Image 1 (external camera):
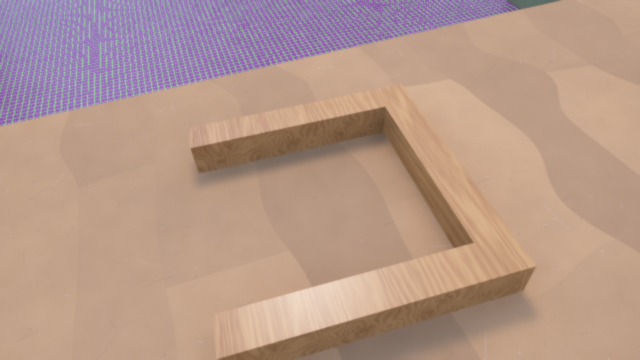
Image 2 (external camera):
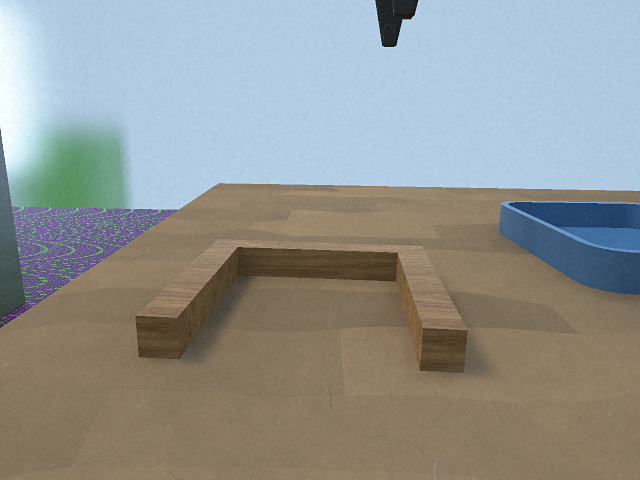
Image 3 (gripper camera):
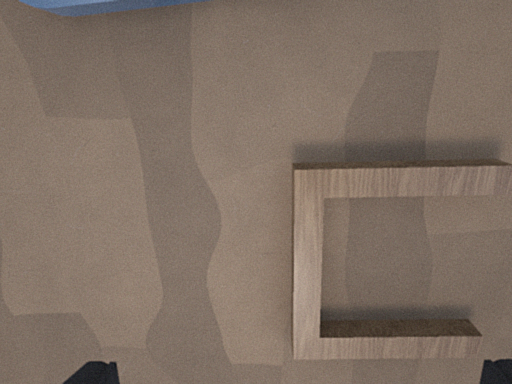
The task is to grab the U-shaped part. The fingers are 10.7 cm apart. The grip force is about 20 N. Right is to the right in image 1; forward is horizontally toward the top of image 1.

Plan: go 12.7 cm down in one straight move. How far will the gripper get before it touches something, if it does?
All the way
